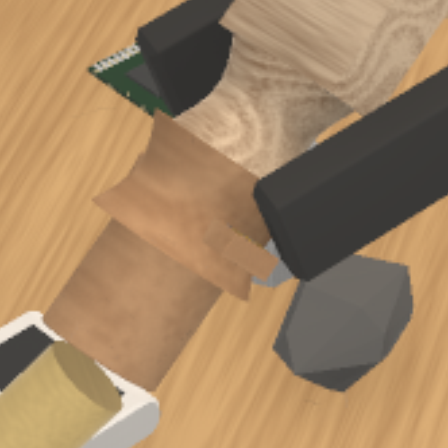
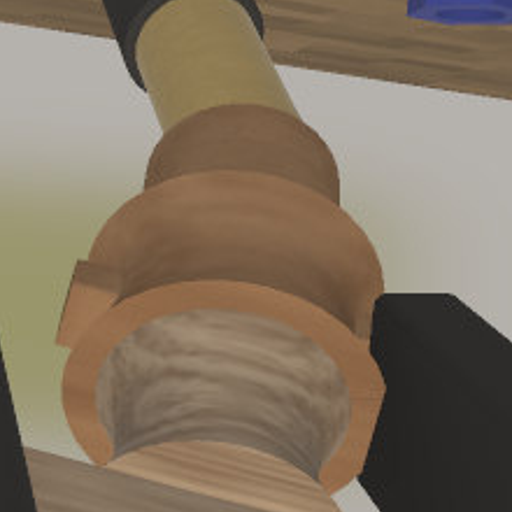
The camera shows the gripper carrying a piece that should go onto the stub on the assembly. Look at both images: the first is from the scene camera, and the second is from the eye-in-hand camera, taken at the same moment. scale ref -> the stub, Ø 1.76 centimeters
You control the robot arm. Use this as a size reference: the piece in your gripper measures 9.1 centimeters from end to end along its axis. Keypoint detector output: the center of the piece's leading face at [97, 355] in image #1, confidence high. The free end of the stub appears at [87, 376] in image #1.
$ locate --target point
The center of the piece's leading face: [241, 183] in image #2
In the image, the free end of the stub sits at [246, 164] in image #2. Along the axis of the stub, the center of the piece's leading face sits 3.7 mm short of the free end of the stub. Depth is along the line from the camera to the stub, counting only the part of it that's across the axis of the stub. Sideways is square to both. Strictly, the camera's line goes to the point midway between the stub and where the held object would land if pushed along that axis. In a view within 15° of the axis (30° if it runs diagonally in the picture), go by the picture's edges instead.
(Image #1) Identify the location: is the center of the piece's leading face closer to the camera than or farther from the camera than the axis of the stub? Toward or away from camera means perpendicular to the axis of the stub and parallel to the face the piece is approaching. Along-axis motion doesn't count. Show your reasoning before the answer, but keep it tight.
Image #1: leading end at [97, 355], stub at [87, 376]
Image #2: leading end at [241, 183], stub at [246, 164]
Let g be the gap along the axis, d the offset away from image #1's camera, and s the offset downward in image #1
s ≈ -1.5 mm
In image #1 it looks 3.8 mm out along the axis: 0.95 g + 0.31 d = 3.8
In image #2 it looks 1.9 mm out along the axis: 0.63 g - 0.75 d - 0.2 s = 1.9
Solving: g = 3.7 mm, d = 1.0 mm
Answer: farther
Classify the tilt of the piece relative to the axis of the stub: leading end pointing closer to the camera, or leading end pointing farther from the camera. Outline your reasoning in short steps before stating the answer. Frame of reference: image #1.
If it were straight, the piece would be seen about 72° from end-on
It's seen about 85° from end-on
Its rear end leans 85 - 72 = 13° farther from the camera, so its leading end points closer to the camera
Answer: closer
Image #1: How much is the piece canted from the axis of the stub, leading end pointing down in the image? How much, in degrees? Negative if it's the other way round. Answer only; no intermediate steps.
12
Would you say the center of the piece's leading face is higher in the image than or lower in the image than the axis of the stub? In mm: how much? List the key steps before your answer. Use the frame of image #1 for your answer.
Leading end at [97, 355], stub at [87, 376]
Gap along the axis ≈ 3.7 mm
Pushed straight on, it lands at [83, 369]
Its miss has a component of 7.9 px up in the image
Scale that way ≈ 5.43 px/mm
Offset = 7.9 / 5.43 = 1.5 mm
Answer: higher, 1.5 mm
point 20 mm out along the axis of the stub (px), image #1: [166, 301]
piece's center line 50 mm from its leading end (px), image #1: [254, 128]
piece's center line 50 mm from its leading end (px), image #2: [216, 450]
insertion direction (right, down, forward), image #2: [-0.08, -0.64, 0.76]
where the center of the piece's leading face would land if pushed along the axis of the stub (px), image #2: [234, 167]
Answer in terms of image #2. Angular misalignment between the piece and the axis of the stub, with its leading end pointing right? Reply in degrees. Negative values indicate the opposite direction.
15
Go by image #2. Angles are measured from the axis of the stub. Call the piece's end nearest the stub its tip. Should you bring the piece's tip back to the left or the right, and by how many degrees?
The left, 15°
